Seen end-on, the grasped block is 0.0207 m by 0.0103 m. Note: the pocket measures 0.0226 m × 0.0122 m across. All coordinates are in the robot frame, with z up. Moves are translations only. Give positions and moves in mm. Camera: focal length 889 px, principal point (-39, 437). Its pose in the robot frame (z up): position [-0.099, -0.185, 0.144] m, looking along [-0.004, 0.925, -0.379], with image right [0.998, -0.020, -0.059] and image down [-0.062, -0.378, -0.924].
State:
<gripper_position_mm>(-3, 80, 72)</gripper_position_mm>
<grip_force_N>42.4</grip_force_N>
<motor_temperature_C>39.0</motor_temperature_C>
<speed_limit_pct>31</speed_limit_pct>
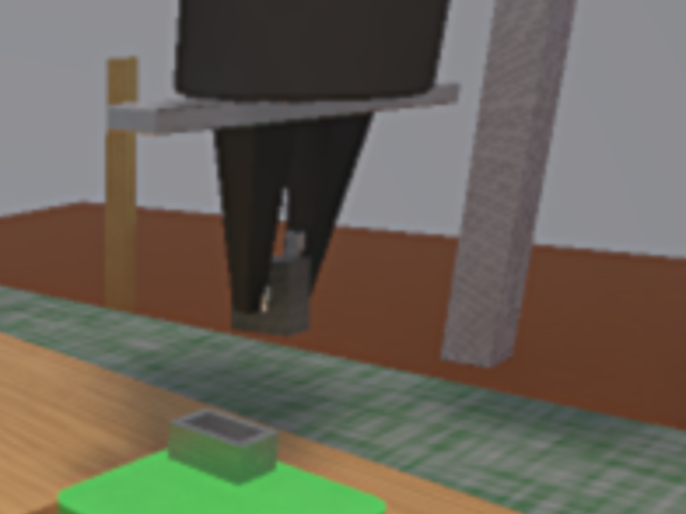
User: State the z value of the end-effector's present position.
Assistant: 72 mm
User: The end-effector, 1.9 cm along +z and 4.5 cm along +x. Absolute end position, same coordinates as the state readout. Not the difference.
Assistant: (42, 80, 91)
